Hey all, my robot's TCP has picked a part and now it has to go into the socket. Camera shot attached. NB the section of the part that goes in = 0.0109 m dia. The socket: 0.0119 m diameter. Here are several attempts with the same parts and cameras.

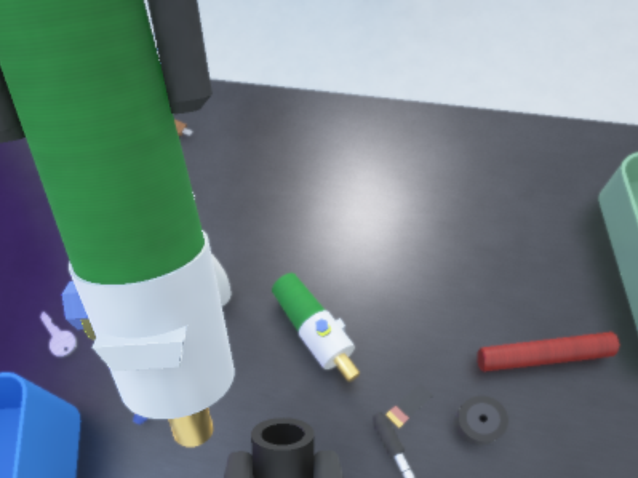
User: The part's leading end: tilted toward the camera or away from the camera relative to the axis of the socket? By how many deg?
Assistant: 15° away

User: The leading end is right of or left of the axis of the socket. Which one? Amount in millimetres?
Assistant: 24.2 mm left

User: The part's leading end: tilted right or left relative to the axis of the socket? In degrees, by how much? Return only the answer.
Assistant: 6° right
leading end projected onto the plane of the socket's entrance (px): (194, 438)
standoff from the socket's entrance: 1.8 mm

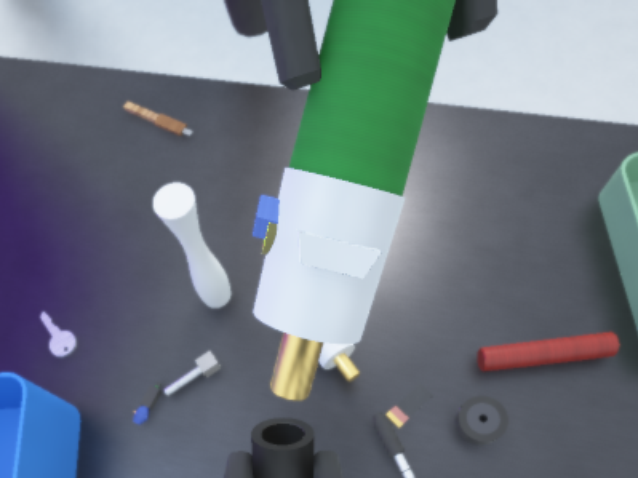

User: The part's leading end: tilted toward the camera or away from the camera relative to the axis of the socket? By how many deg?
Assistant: 4° toward

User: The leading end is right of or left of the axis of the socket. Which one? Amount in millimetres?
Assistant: 1.9 mm right

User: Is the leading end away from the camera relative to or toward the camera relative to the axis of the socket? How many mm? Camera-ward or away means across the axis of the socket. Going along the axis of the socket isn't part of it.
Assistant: 2.1 mm away

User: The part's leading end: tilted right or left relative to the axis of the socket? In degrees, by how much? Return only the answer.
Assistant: 14° left
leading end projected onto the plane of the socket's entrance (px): (289, 429)
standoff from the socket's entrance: 11.7 mm

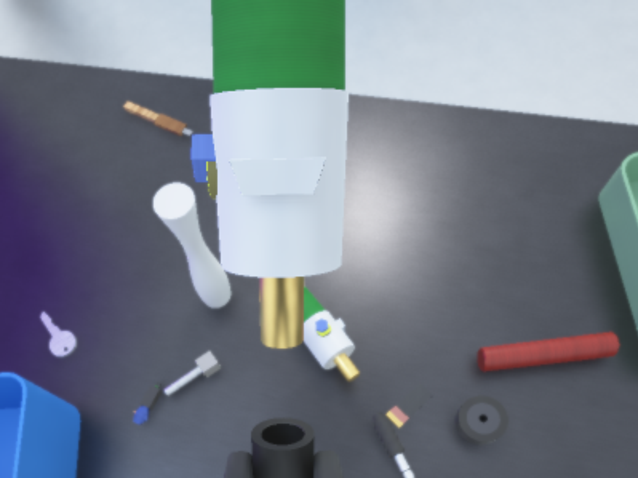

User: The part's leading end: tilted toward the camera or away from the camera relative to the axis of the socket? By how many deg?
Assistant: 0°

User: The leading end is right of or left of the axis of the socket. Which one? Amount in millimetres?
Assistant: 0.3 mm right

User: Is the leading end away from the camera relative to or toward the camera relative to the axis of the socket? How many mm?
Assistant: 0.1 mm toward

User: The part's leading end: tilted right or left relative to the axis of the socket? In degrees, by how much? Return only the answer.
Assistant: 0°
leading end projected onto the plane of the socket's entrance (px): (283, 433)
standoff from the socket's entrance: 27.2 mm

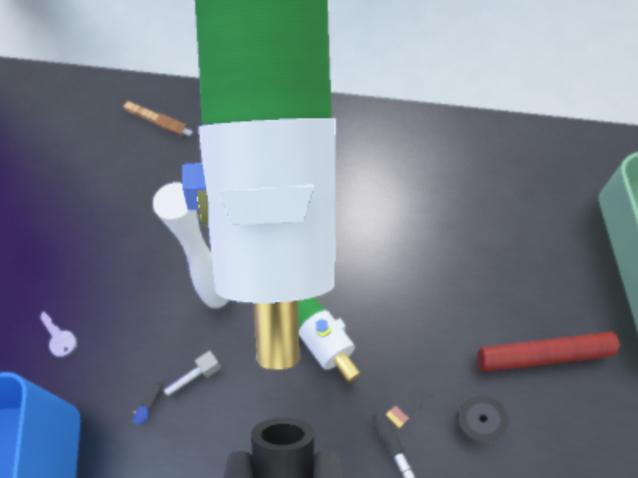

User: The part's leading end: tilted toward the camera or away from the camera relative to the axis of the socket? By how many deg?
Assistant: 0°

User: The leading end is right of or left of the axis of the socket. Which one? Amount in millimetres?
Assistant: 0.8 mm left

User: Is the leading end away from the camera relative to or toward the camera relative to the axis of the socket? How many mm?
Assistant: 1.3 mm toward

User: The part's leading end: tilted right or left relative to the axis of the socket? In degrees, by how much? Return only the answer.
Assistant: 2° right
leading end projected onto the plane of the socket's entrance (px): (279, 435)
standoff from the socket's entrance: 22.2 mm

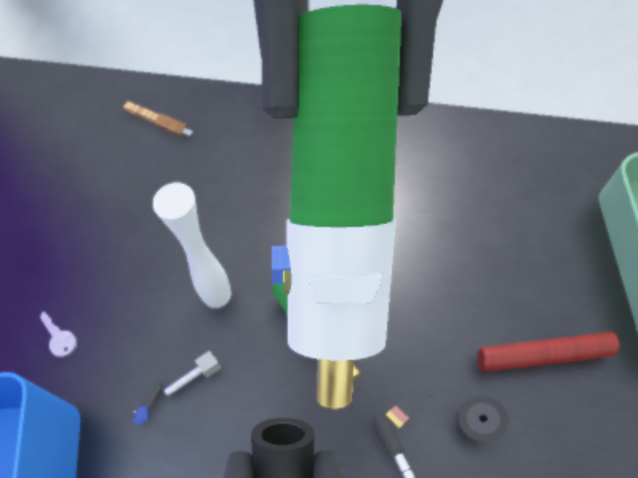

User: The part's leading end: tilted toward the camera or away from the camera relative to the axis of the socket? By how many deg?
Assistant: 0°

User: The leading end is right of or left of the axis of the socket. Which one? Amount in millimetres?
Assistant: 14.9 mm right

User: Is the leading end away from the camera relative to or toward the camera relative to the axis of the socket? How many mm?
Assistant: 20.0 mm away

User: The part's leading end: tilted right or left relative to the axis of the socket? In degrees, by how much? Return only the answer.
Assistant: 0°
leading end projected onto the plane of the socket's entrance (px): (333, 400)
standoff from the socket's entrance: 0.2 mm

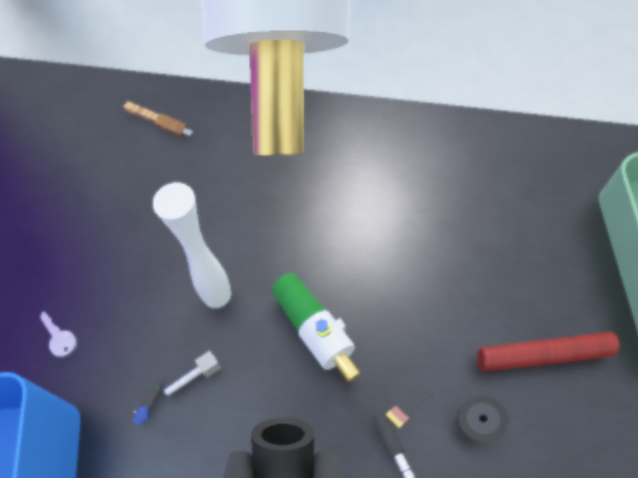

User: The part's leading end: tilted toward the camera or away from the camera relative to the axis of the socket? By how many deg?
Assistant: 0°

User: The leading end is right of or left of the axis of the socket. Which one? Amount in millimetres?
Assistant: 0.0 mm

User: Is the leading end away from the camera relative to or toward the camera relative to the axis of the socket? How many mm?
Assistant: 0.0 mm

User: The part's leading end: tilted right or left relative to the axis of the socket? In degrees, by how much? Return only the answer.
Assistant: 0°
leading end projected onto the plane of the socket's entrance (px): (282, 433)
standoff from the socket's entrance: 69.6 mm

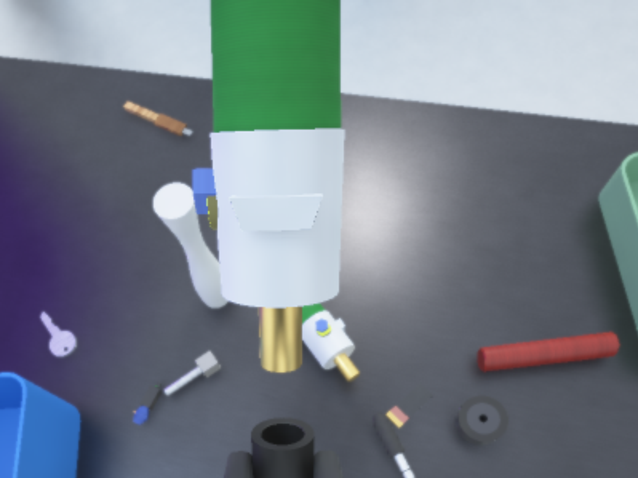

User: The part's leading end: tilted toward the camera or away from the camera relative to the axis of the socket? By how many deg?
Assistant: 0°

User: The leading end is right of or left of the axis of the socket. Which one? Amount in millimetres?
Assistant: 0.0 mm

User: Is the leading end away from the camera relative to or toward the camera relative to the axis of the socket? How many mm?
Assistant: 0.3 mm away

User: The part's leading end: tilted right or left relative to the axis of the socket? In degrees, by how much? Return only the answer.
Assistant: 0°
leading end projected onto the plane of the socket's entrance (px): (282, 432)
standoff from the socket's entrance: 20.6 mm

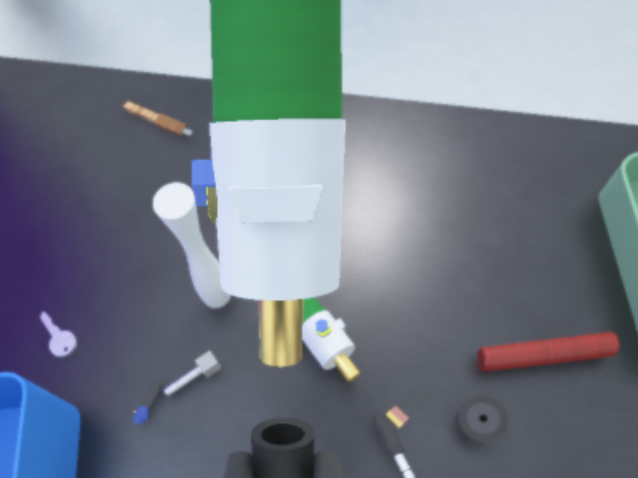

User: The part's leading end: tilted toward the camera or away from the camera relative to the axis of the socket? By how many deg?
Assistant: 0°

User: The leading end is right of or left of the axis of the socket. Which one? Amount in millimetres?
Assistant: 0.0 mm

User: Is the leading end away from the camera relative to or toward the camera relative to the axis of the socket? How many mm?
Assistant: 0.1 mm away

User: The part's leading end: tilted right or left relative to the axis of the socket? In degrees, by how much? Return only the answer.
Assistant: 0°
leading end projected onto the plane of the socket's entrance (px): (282, 432)
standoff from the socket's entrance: 22.3 mm
